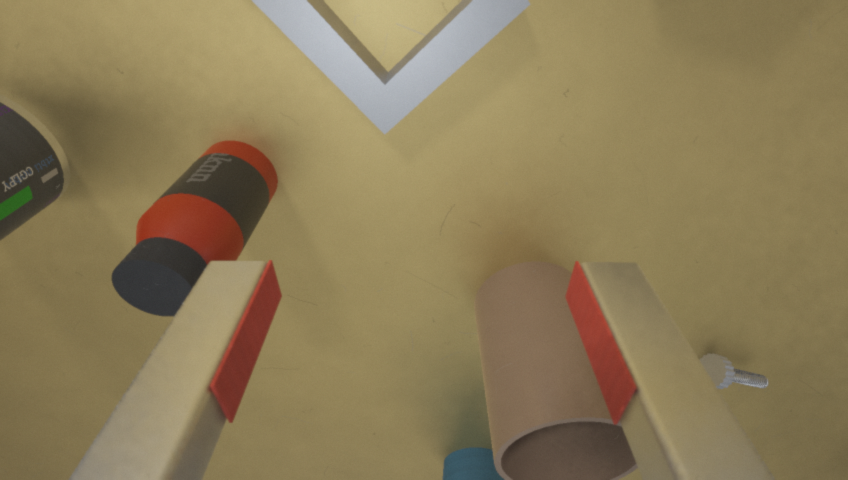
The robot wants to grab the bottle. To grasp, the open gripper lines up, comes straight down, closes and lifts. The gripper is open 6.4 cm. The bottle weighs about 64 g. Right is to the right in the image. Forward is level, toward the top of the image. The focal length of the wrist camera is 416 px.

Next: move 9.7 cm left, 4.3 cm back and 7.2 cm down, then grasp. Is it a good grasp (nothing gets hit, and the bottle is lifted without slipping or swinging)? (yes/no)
yes

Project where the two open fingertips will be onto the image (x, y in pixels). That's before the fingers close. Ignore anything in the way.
(118, 239) and (270, 240)

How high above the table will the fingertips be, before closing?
5.7 cm

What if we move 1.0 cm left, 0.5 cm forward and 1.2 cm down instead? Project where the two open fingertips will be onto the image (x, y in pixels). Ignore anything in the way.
(242, 227) and (516, 228)

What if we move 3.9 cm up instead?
(201, 456) and (644, 458)
